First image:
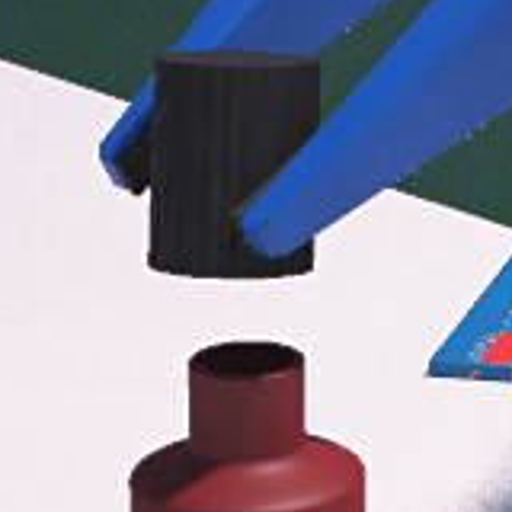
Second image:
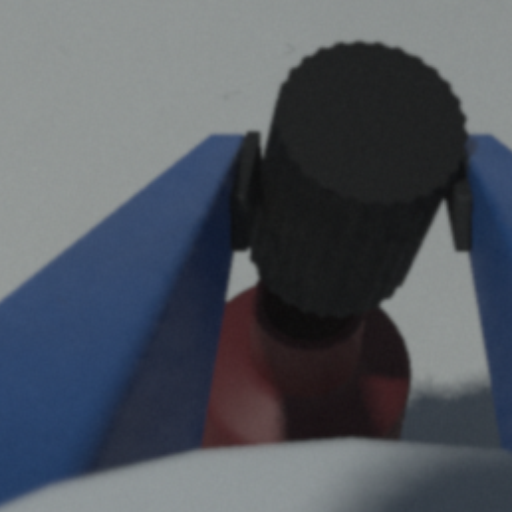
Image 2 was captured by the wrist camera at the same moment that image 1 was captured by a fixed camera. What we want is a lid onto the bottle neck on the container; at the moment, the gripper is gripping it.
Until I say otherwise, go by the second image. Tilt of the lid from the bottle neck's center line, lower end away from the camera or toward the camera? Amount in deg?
8 deg away
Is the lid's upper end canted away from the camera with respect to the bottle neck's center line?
No
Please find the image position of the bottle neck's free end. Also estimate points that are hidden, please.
(309, 300)
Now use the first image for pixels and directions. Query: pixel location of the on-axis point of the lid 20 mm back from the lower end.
(235, 128)
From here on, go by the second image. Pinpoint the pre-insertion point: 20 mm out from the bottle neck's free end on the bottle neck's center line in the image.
(317, 214)
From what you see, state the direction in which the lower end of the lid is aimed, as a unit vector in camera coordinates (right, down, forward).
[-0.18, 0.57, 0.80]
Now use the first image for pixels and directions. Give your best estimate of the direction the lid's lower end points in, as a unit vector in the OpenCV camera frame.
[-0.05, 1.00, 0.06]
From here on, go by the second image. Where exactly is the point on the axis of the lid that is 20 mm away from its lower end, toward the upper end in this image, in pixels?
(357, 163)
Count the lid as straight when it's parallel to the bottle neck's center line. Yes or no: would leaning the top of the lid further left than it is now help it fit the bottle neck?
yes
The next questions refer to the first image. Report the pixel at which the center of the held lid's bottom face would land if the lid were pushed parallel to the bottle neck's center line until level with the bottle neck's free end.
(232, 356)
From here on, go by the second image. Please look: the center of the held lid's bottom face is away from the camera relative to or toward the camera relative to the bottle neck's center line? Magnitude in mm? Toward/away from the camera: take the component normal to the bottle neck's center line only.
1.0 mm away
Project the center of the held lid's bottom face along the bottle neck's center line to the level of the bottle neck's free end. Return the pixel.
(324, 295)
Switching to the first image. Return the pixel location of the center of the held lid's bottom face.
(231, 267)
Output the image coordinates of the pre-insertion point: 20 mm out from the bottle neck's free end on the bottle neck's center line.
(245, 226)
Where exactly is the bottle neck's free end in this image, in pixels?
(246, 358)
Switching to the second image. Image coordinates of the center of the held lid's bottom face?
(330, 239)
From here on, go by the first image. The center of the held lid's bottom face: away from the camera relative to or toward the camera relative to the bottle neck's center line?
Away
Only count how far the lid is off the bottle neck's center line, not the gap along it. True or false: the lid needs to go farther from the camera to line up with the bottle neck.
False
